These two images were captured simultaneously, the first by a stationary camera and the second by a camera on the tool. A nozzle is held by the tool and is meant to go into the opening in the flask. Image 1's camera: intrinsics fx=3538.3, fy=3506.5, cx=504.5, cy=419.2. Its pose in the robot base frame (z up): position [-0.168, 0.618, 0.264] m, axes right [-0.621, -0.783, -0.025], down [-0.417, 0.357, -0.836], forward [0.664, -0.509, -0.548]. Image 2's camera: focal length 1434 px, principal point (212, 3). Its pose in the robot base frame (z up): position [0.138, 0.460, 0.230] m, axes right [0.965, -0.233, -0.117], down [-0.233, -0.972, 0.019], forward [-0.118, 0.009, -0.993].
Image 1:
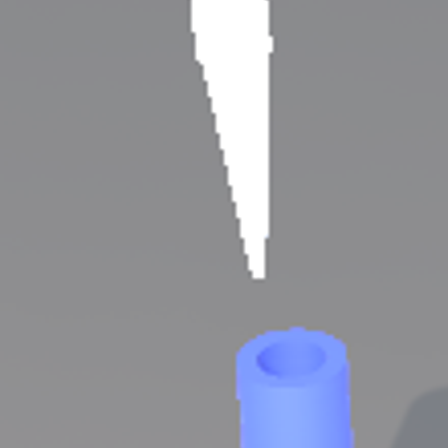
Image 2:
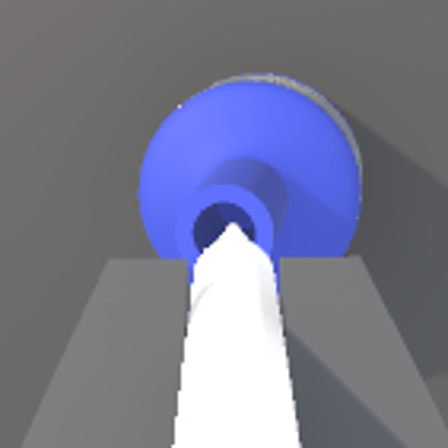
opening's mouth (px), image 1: (291, 358)
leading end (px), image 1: (259, 276)
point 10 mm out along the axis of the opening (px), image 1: (286, 282)
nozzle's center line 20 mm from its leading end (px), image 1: (240, 110)
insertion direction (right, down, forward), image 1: [0.02, 0.84, 0.55]
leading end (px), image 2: (233, 229)
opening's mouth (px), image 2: (224, 233)
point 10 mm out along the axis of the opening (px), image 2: (214, 248)
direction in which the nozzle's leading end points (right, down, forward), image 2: [0.01, -0.02, 1.00]
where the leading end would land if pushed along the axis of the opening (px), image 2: (242, 215)
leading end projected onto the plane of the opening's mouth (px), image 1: (265, 354)
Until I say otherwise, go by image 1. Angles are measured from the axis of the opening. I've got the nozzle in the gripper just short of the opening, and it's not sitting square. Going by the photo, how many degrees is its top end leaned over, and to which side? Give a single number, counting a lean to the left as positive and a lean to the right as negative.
2.0°
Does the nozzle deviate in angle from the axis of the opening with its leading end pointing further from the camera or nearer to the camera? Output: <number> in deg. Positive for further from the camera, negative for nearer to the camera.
-5.7
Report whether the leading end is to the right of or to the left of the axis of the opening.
left
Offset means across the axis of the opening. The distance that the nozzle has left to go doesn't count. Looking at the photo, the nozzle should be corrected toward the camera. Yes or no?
Yes
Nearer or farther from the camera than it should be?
farther
